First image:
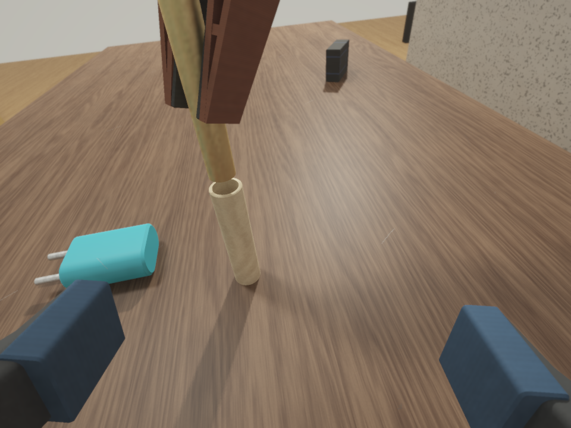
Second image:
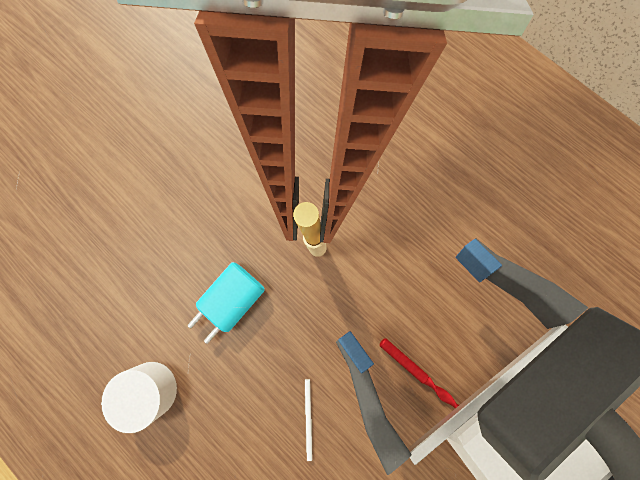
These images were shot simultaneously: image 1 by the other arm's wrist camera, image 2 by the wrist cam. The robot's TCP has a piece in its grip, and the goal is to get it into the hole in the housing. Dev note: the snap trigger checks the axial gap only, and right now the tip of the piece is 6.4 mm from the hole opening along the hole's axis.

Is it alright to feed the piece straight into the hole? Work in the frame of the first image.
Yes. It's lined up and straight, so slide it straight in.
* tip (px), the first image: [222, 174]
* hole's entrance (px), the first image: [225, 186]
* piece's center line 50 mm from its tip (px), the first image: [190, 45]
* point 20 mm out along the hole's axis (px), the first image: [215, 146]
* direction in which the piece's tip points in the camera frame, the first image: [0.07, 0.75, 0.65]
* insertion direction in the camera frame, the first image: [0.08, 0.75, 0.66]
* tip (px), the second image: [313, 235]
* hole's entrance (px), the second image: [313, 237]
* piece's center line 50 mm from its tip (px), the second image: [308, 220]
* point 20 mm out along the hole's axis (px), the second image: [312, 232]
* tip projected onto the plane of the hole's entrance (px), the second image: [313, 237]
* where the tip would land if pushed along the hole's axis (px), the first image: [225, 186]
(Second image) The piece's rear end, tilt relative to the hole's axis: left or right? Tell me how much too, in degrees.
0 degrees
